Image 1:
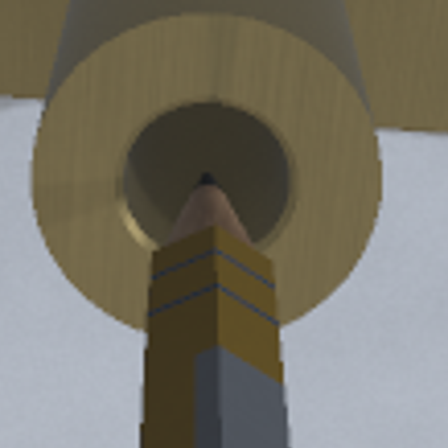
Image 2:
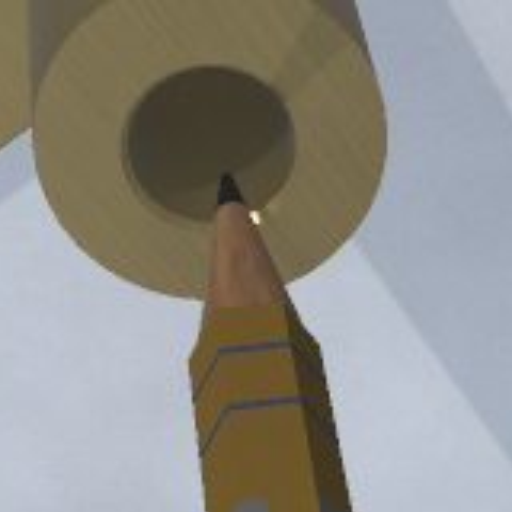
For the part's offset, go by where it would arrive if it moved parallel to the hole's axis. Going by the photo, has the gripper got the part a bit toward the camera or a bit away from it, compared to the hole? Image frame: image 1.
A bit toward the camera, 1.3 mm.
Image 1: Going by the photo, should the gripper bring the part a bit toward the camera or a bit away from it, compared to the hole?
A bit away from the camera, 1.3 mm.
